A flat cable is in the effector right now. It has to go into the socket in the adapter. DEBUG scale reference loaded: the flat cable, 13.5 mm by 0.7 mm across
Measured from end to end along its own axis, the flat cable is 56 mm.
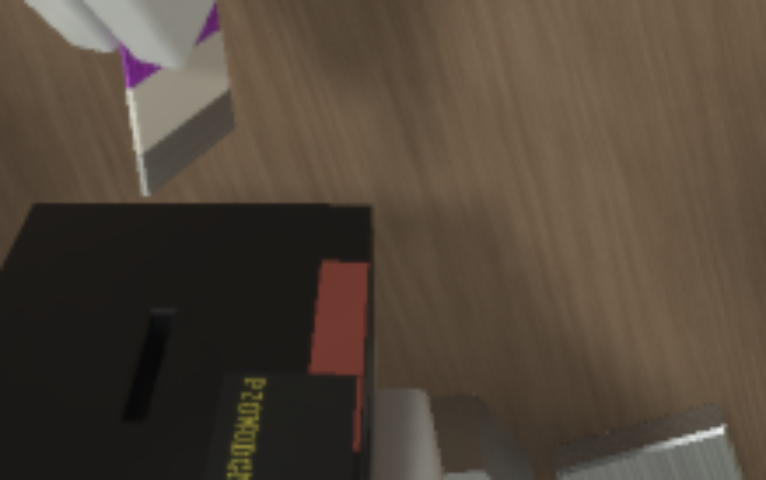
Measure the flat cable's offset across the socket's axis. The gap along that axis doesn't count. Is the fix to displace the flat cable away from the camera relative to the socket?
No
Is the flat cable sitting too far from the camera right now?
Yes
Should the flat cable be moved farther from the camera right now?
No
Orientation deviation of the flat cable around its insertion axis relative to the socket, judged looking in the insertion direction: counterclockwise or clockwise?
clockwise
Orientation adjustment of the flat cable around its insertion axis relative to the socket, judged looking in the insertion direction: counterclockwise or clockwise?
counterclockwise
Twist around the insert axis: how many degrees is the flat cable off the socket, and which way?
27.9°, clockwise
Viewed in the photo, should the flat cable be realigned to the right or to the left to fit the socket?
Left
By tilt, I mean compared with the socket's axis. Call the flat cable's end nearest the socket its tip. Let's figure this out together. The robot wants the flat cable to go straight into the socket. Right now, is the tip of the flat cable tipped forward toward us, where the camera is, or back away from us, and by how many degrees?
Forward toward us, 3.7 degrees.
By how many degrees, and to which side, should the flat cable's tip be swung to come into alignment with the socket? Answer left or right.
6.4 degrees, left
